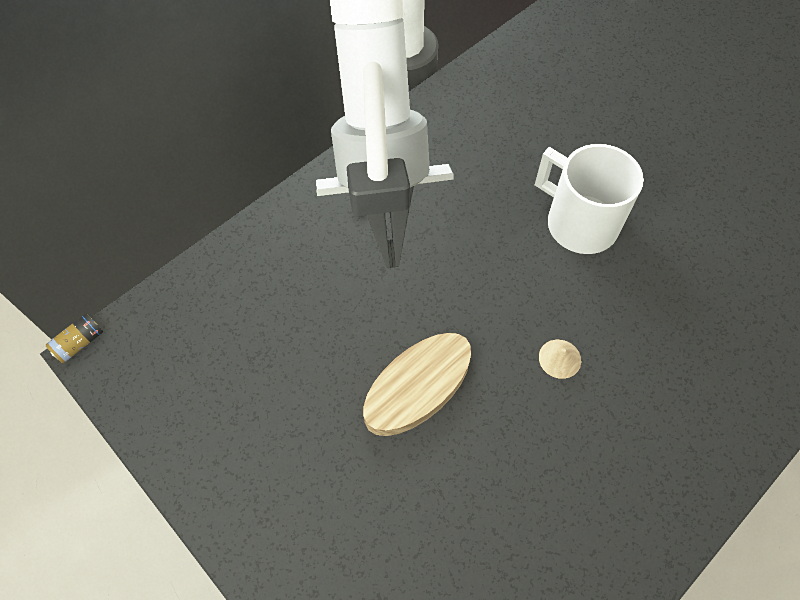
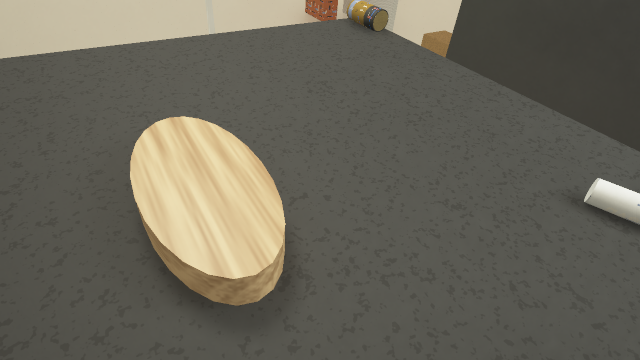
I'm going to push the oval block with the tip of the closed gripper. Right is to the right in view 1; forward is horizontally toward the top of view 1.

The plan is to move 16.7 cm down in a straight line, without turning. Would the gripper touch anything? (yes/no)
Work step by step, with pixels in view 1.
Path of the gripper's tip: (392, 265) to (395, 344)
Height above the table: 14.2 cm to -2.5 cm
After 14.0 cm, a finger hits the table at (394, 332).
Answer: yes
